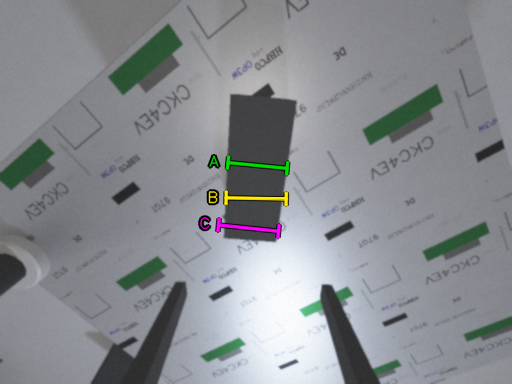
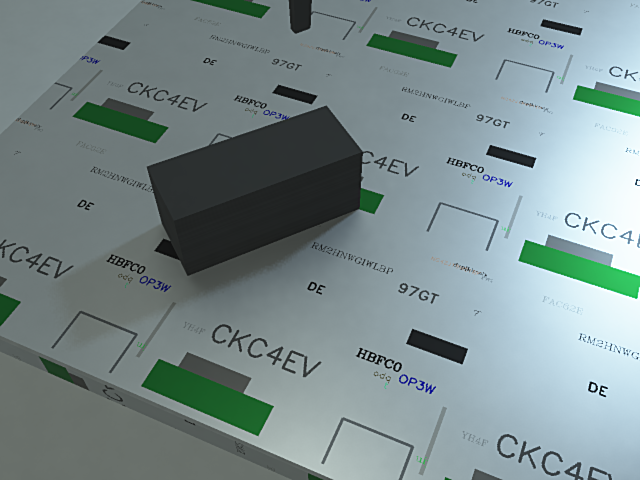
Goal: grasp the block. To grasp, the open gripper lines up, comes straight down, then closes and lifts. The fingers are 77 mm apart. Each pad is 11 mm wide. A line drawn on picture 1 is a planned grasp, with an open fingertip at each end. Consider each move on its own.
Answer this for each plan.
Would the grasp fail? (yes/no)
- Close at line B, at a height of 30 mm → no
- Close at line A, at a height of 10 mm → no
